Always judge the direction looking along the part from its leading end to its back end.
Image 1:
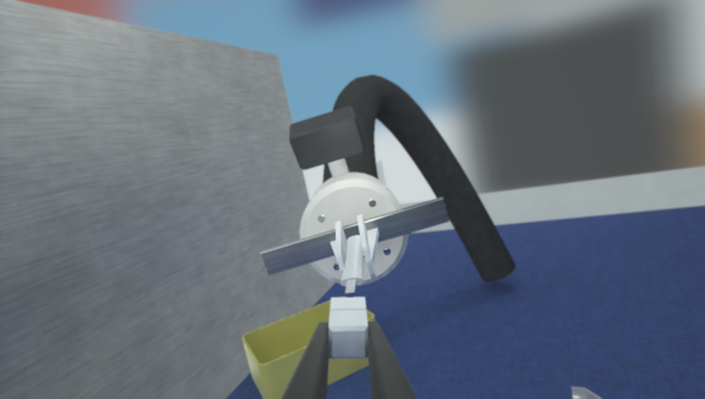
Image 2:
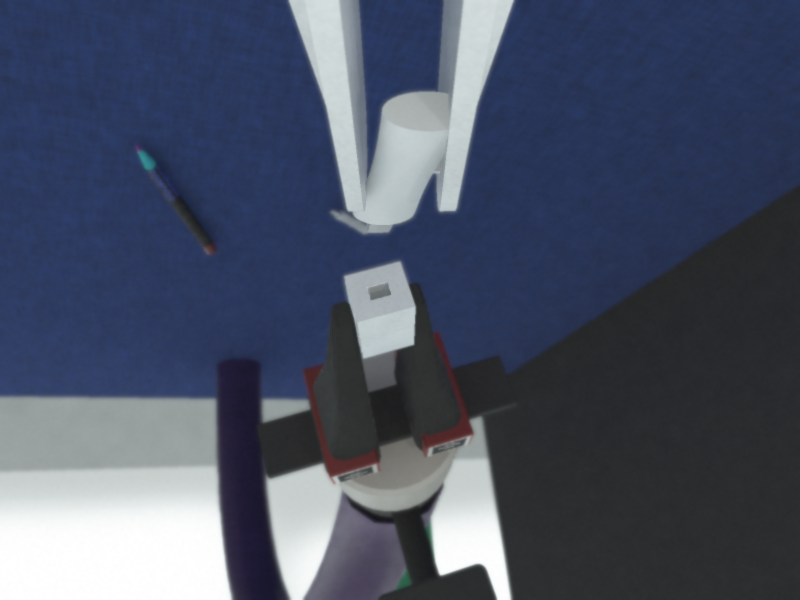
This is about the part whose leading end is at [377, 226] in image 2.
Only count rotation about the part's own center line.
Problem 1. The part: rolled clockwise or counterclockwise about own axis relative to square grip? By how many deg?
4° clockwise
